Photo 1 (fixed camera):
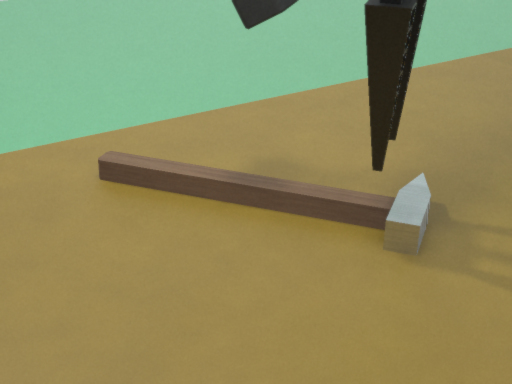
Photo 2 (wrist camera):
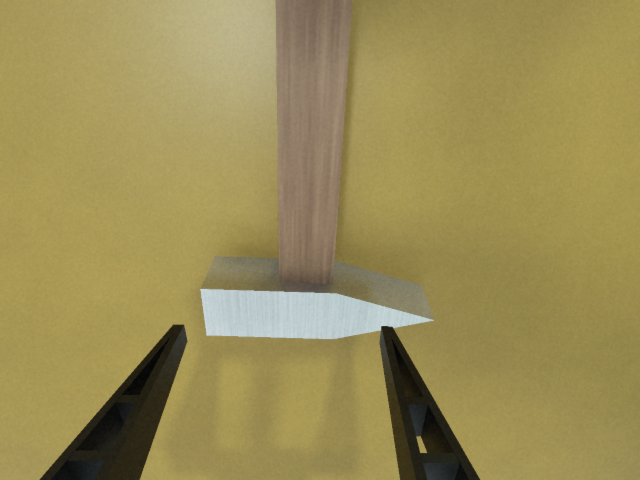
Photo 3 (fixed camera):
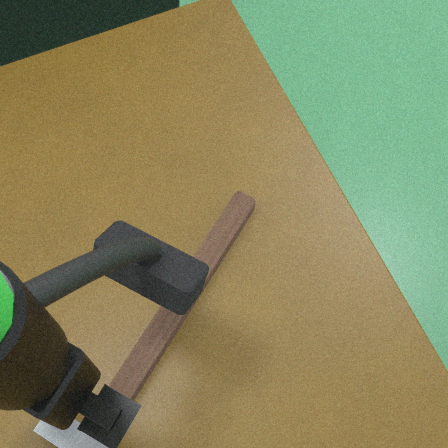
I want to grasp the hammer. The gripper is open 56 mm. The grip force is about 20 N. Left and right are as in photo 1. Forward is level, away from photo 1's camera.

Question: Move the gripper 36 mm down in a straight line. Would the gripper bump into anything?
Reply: No.
